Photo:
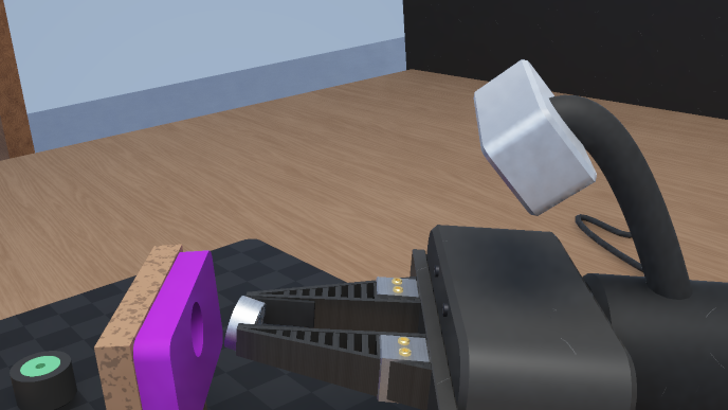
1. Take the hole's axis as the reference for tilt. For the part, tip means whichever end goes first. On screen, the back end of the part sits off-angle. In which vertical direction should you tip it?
Up

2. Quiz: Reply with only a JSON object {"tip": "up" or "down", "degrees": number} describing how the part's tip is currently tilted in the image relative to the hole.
{"tip": "up", "degrees": 22}

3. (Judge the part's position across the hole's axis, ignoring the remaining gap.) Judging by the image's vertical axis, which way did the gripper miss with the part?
Up

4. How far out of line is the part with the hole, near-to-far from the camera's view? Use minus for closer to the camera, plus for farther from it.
-3.1 mm

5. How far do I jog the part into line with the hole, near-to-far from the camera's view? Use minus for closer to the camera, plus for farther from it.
+3.1 mm
